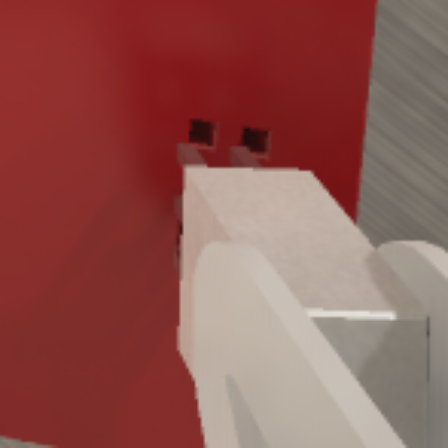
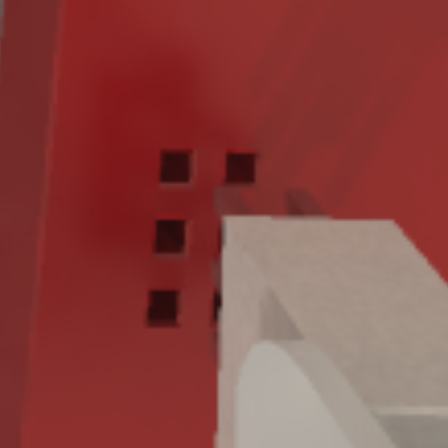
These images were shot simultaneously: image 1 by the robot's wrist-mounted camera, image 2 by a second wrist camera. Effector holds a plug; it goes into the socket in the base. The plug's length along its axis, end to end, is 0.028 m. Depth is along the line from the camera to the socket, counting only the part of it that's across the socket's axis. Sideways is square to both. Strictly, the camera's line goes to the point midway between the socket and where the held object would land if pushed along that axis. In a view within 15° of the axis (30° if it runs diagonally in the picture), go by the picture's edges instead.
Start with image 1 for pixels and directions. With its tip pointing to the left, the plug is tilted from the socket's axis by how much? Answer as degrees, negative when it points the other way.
+8
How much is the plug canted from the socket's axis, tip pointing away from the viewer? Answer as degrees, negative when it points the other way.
-4
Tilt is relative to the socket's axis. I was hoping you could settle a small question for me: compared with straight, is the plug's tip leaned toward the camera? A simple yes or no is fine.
Yes
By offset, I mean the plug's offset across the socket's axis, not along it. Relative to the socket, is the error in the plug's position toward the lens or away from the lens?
Toward the lens
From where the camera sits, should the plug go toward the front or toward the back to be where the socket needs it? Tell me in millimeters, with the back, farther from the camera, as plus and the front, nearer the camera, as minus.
+1 mm
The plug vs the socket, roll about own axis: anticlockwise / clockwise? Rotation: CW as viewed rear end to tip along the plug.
Anticlockwise
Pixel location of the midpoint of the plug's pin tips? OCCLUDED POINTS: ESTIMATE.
(209, 205)
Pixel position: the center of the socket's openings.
(224, 189)
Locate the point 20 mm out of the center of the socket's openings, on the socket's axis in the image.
(279, 321)
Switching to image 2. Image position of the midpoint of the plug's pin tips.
(258, 270)
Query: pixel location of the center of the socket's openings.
(204, 239)
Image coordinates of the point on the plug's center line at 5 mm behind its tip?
(284, 311)
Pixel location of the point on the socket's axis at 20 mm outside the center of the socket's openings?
(359, 418)
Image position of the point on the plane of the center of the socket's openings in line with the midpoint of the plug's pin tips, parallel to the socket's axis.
(231, 241)
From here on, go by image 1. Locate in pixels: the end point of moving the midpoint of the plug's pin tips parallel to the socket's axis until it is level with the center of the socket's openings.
(201, 184)
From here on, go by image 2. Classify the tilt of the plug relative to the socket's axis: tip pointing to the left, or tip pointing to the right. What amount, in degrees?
Right, 6°
